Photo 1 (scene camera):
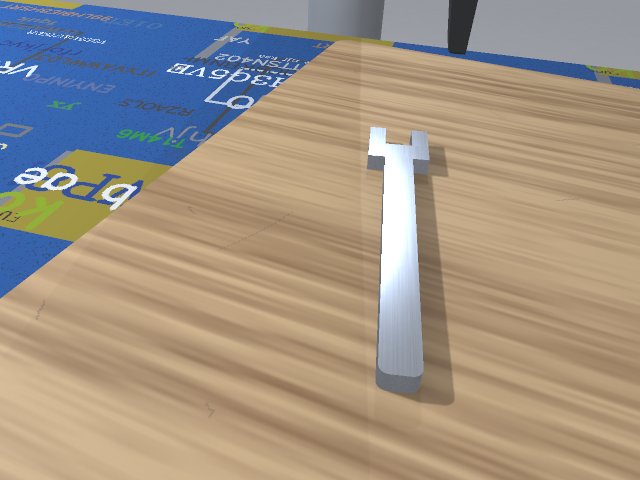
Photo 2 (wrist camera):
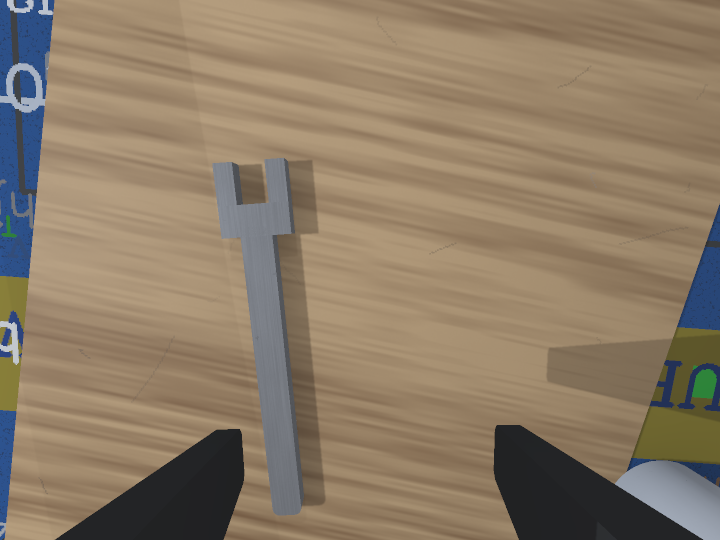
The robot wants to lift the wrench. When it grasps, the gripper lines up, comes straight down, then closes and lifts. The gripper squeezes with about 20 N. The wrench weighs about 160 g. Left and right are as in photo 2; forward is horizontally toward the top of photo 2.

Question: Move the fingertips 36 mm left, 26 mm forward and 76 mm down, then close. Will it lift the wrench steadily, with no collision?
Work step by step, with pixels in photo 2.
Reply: Open fingertips: [218, 290] and [354, 287]
Their height above the table: 3 mm
Way in: clear.
The fingers overlap it by 5 mm from their tips.
Width at the pads: 14 mm
Once gripped, the pads press on it head-on.
Weight: about 160 g
Center of mass: [269, 330], 19 mm horizontally from the middle of where it's gripped
The pads can hold that.
Answer: Yes

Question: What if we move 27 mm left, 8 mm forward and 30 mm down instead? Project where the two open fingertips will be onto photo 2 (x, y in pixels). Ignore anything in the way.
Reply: [193, 370] and [380, 367]

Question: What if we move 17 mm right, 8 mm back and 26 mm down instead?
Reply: [324, 425] and [516, 422]

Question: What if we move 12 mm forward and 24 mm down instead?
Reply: [267, 367] and [467, 364]
